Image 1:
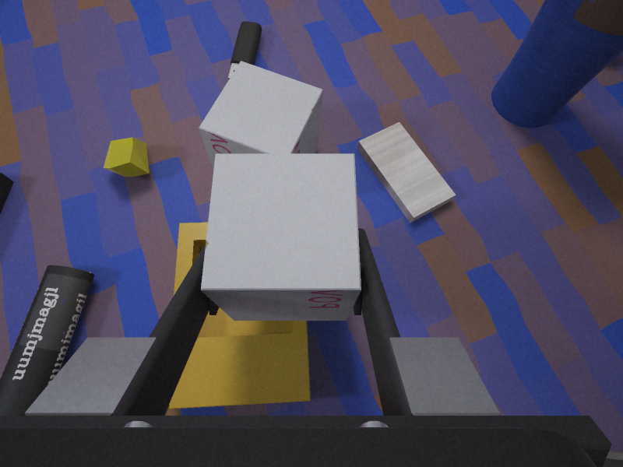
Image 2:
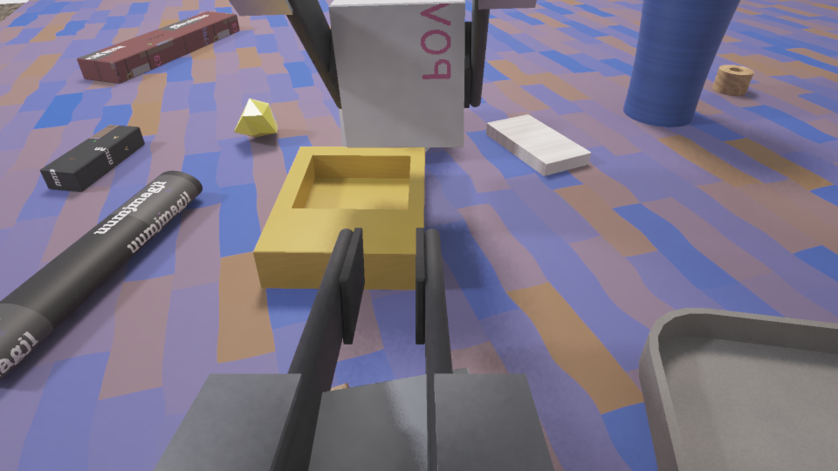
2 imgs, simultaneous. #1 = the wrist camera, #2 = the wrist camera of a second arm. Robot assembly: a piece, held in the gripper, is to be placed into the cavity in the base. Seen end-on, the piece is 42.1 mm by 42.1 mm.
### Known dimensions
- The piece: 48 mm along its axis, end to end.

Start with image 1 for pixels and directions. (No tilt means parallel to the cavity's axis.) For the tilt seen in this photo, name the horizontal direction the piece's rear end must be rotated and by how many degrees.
Right, 2°
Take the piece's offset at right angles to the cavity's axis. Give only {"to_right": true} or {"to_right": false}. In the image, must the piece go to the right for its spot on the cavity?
{"to_right": false}
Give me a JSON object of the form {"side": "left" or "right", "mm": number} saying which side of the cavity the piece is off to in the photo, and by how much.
{"side": "right", "mm": 22.8}
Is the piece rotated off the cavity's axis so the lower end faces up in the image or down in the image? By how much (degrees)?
0°
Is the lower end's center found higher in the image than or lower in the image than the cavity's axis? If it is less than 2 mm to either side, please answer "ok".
ok
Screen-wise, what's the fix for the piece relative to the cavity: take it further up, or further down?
Take it further down on the screen.
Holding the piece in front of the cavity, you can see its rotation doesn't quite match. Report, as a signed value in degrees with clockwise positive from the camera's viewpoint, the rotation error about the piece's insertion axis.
+3 degrees
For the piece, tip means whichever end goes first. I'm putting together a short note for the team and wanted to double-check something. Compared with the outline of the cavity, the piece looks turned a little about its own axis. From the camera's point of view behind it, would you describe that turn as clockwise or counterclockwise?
Clockwise
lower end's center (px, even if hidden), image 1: [291, 267]
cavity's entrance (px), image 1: [241, 284]
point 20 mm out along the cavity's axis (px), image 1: [235, 272]
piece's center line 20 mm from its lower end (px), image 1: [288, 250]
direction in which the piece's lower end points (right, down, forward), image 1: [0.00, 0.37, 0.93]
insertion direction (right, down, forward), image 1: [-0.04, 0.37, 0.93]
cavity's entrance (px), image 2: [356, 180]
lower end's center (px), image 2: [409, 124]
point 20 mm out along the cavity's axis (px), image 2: [352, 136]
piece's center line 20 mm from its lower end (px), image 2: [406, 73]
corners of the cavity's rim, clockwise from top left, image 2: [312, 155], [410, 155], [407, 209], [291, 208]
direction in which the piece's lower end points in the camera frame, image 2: [0.04, 0.82, 0.58]
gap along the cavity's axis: 25.3 mm
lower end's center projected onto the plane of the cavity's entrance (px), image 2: [410, 180]
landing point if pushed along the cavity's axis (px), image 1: [291, 283]
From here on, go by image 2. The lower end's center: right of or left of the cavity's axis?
right
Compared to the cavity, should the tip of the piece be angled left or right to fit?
Left.
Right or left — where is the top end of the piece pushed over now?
It is pushed over to the left.
